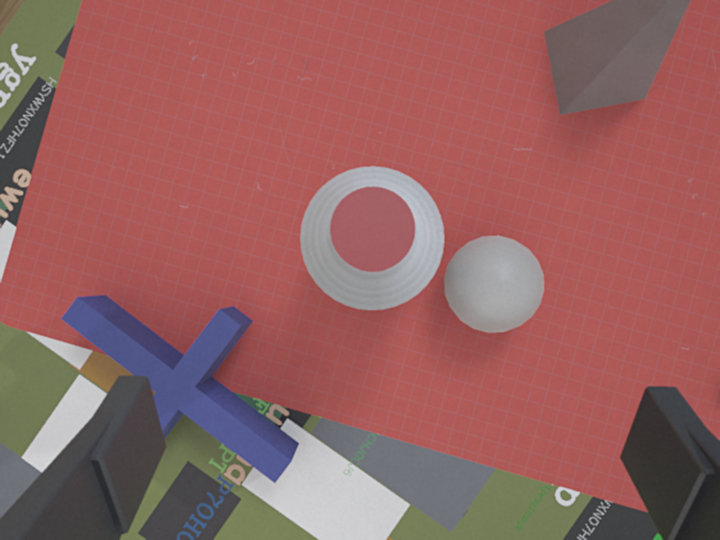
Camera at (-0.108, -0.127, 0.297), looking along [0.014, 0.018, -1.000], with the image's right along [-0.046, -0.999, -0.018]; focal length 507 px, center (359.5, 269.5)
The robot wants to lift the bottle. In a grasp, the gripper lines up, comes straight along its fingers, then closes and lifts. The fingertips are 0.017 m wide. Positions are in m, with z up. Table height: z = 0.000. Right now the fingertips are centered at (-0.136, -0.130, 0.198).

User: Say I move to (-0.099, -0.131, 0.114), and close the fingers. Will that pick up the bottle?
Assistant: Yes.

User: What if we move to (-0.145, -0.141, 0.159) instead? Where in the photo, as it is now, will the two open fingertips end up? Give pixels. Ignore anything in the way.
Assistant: (257, 407) and (596, 415)

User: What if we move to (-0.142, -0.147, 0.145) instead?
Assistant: (288, 384) and (597, 390)

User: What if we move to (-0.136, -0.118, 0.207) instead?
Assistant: (71, 429) and (588, 440)
